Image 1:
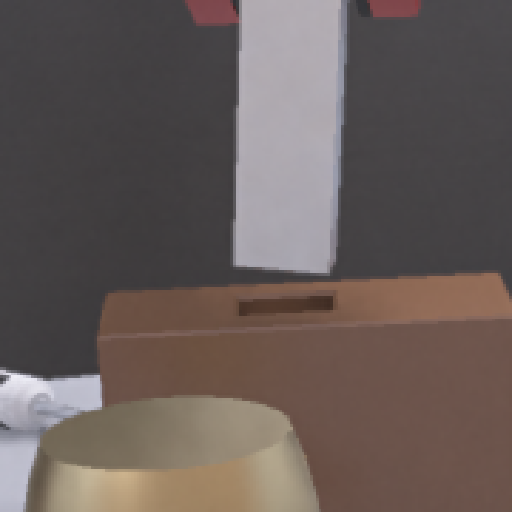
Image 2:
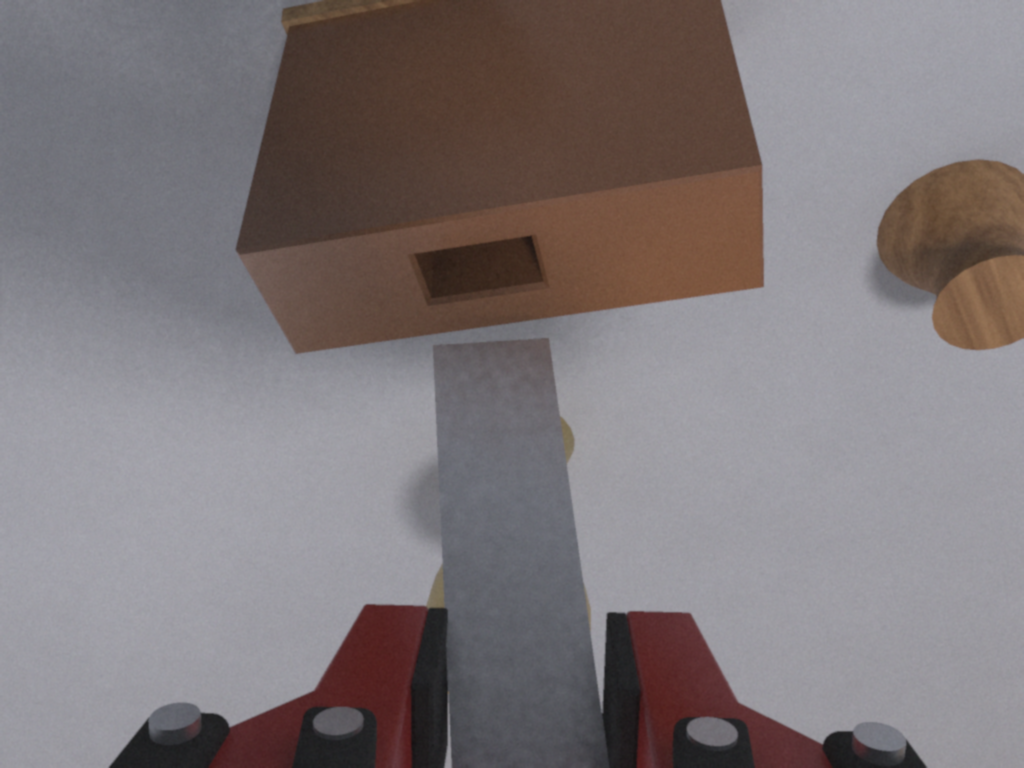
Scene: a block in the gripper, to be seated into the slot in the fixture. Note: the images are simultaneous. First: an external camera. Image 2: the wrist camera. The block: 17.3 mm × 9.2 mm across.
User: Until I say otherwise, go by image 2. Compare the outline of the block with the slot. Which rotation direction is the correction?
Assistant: Counterclockwise

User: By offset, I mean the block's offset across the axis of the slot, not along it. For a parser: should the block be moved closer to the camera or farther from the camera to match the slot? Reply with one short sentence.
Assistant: It should be moved closer to the camera.

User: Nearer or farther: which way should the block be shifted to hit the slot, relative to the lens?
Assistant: Nearer

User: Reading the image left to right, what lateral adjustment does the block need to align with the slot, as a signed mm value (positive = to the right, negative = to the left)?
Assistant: -2.0 mm

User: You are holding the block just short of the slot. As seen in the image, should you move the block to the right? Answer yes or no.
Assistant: No

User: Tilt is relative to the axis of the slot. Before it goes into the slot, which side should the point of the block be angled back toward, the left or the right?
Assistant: It should be angled back toward the right.

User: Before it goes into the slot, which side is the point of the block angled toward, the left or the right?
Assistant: It's angled toward the left.
